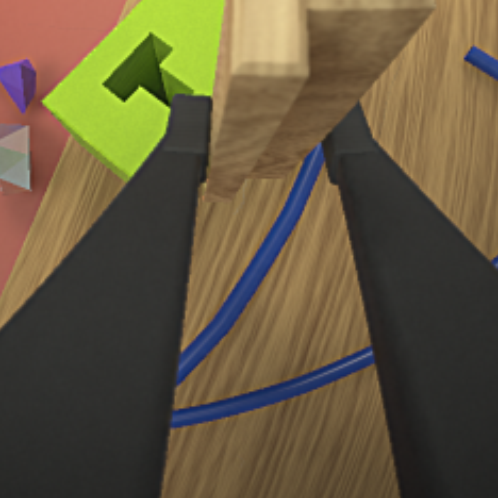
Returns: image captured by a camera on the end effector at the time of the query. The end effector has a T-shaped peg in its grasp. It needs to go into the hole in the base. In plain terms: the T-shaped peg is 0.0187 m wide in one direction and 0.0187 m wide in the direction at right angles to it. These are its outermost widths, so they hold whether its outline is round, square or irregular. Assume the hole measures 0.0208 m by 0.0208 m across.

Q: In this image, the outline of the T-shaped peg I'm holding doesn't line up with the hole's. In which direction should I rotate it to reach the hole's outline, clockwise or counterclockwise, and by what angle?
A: Clockwise, 34°.
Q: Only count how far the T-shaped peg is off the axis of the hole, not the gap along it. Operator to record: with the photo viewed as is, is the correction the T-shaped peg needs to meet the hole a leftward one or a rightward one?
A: Leftward
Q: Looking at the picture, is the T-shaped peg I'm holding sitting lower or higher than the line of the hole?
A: lower
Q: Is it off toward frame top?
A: No
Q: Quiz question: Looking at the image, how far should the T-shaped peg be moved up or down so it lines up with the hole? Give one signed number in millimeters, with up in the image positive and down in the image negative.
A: +26 mm
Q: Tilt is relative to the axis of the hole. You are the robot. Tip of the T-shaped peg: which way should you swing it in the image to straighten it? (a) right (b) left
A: a
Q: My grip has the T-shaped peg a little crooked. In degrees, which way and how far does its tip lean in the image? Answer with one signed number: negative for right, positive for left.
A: 2°
